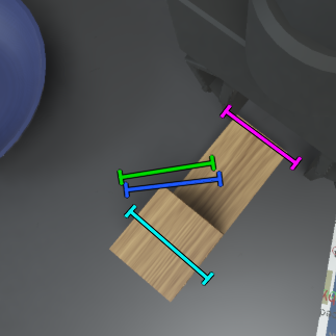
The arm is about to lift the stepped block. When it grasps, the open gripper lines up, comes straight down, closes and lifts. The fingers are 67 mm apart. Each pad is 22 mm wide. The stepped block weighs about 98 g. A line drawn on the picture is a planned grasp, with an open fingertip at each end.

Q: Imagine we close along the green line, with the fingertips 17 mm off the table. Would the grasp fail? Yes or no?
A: Yes
